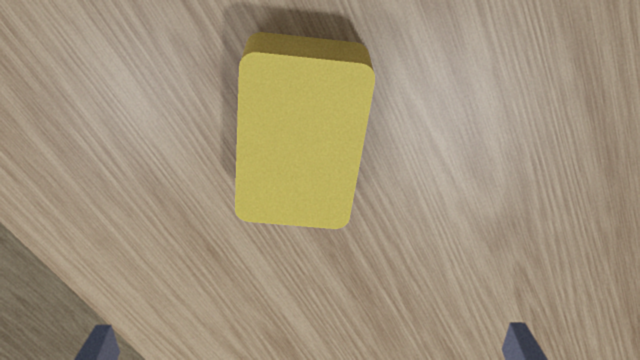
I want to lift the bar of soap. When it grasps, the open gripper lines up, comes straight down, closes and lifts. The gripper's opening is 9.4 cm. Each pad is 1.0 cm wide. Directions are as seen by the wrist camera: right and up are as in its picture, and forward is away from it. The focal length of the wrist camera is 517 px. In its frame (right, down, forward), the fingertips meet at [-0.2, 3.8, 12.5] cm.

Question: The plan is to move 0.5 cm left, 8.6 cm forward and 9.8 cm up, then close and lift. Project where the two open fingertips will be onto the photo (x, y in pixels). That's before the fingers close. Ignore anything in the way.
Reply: [188, 32] and [418, 32]

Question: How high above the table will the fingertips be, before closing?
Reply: 0.7 cm

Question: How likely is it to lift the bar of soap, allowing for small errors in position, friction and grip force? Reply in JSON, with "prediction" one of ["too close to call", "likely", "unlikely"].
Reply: {"prediction": "unlikely"}

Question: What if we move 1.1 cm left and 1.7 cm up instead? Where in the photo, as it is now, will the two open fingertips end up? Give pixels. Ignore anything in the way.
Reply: [70, 267] and [460, 265]

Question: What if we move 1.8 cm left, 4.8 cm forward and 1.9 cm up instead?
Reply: [119, 238] and [401, 237]

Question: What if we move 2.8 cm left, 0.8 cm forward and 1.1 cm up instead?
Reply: [20, 284] and [387, 283]

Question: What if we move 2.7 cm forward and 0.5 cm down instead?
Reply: [152, 326] and [473, 325]

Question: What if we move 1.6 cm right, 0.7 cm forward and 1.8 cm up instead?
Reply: [191, 257] and [558, 255]
